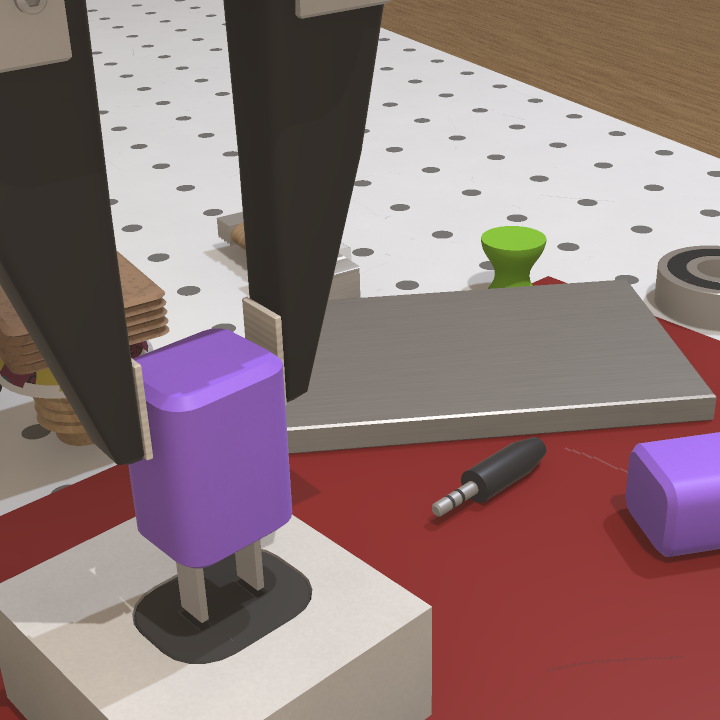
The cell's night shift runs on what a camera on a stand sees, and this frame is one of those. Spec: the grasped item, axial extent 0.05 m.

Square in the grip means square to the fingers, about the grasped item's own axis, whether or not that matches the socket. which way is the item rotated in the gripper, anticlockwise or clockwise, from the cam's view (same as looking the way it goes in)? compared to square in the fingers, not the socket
anticlockwise
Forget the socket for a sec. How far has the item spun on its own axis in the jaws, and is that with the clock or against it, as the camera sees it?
5 degrees against the clock
